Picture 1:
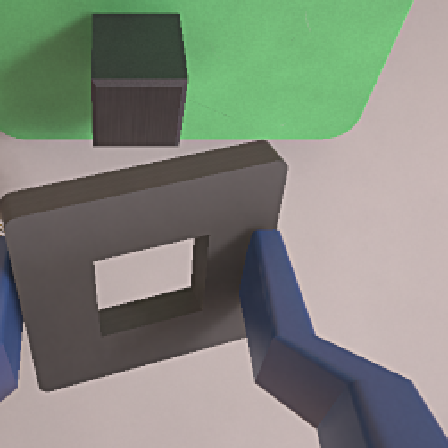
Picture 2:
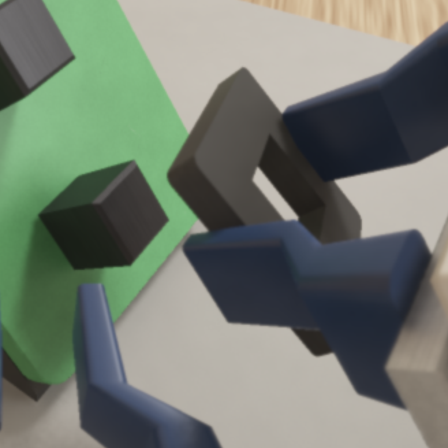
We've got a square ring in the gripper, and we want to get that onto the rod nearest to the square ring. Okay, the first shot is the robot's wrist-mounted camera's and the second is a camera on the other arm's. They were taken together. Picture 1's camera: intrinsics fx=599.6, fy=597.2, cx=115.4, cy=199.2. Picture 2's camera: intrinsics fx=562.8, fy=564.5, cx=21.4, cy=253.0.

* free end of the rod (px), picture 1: [137, 118]
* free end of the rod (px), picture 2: [136, 211]
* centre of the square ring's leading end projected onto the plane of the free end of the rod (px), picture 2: [143, 225]
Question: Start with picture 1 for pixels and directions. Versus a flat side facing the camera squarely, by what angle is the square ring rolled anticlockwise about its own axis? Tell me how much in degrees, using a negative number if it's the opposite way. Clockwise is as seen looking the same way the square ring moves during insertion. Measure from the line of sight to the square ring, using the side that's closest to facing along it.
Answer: -16
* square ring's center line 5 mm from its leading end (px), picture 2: [282, 198]
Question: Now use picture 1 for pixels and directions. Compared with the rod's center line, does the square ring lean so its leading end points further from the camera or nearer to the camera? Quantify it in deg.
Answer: further, 11 deg
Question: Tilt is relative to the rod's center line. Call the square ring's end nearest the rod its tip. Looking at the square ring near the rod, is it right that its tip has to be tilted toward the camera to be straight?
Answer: Yes
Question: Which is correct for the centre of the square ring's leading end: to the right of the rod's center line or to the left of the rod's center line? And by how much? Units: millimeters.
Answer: left, 0.8 mm
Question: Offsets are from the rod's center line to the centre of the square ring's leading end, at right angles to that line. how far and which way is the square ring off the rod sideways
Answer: 0.8 mm left
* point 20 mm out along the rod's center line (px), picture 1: [141, 178]
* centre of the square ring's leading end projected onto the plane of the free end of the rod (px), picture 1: [135, 132]
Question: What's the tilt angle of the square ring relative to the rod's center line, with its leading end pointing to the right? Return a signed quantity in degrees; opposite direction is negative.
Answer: -16
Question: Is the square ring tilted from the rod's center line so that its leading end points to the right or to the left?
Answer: left
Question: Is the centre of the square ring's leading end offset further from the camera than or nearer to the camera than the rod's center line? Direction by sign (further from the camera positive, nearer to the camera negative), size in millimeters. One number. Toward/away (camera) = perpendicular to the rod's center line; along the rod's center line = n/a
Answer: 4.9
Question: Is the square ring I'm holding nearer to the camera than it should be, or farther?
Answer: It's farther than it should be.
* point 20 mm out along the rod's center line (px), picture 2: [189, 201]
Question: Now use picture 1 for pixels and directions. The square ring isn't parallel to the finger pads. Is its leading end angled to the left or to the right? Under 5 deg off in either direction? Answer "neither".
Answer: left
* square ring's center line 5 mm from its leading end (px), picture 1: [148, 279]
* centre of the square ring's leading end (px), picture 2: [263, 207]
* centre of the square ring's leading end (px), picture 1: [141, 263]
